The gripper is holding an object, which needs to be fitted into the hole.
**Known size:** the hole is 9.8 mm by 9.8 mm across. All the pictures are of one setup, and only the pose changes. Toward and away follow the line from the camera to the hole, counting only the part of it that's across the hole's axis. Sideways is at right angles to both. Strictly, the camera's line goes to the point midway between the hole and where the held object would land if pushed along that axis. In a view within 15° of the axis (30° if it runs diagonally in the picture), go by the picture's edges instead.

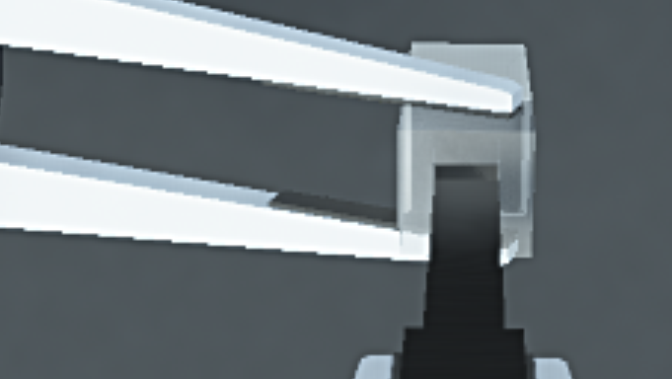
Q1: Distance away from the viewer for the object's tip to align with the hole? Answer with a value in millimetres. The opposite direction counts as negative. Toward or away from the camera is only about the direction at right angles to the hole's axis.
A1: 0.0
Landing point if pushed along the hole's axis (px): (466, 195)

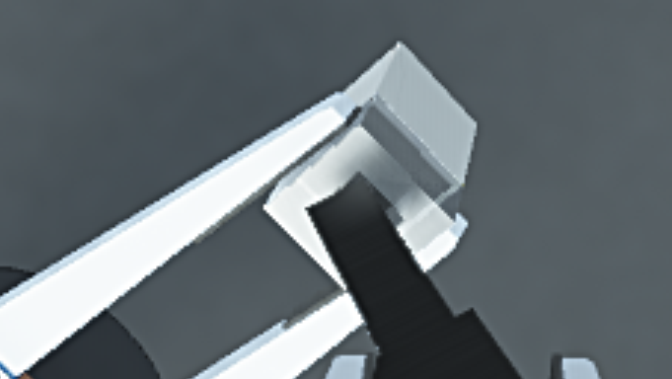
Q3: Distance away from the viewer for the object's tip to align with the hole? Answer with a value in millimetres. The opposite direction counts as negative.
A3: 0.8
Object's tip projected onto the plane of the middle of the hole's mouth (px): (352, 207)

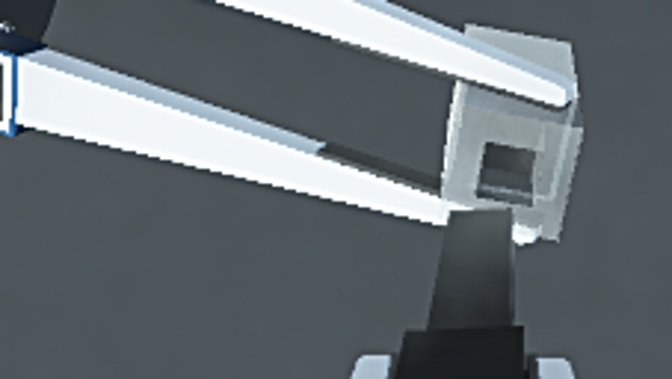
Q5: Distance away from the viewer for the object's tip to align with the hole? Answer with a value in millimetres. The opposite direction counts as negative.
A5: -0.8
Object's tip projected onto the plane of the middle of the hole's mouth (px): (484, 179)

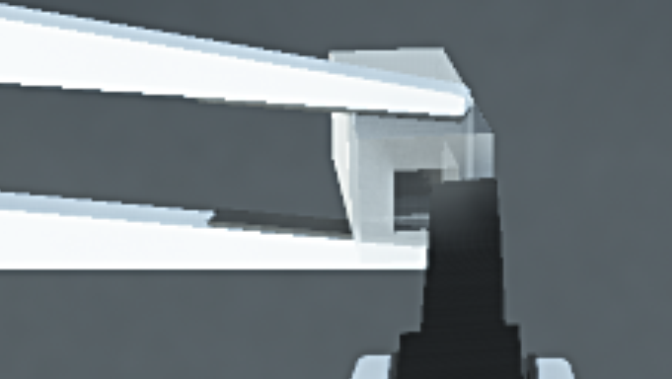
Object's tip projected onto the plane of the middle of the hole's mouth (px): (458, 190)

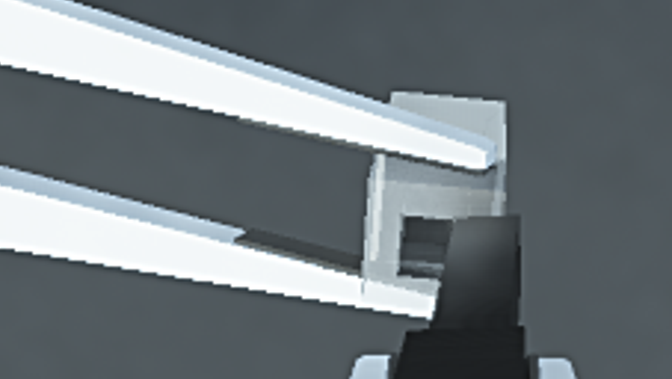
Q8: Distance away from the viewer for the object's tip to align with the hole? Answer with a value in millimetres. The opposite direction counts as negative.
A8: 1.8
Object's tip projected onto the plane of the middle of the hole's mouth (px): (488, 241)

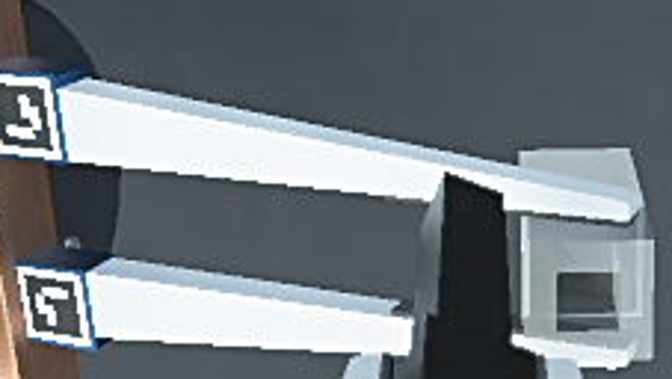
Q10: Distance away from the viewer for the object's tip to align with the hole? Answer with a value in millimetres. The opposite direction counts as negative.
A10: 18.1
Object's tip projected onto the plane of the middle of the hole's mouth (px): (464, 194)

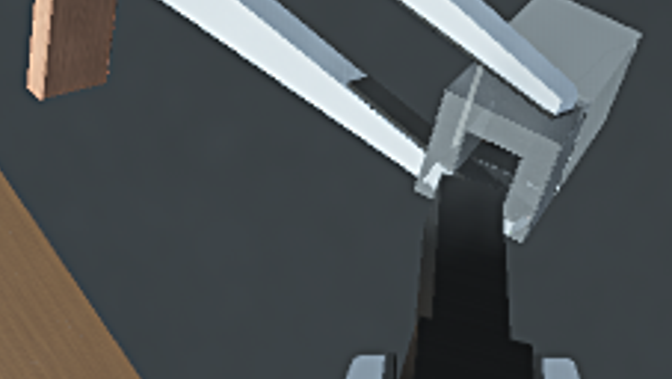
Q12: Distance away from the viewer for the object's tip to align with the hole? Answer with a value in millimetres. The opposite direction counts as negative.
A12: 5.6
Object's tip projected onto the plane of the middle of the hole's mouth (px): (509, 149)

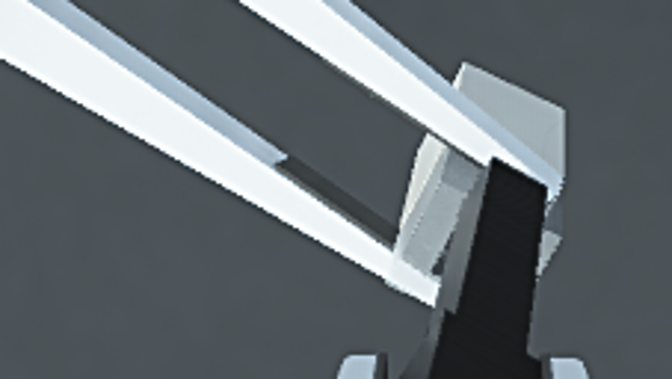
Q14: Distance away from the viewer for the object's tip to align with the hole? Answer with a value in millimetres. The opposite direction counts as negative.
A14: 13.5
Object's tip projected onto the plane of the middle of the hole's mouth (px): (505, 185)
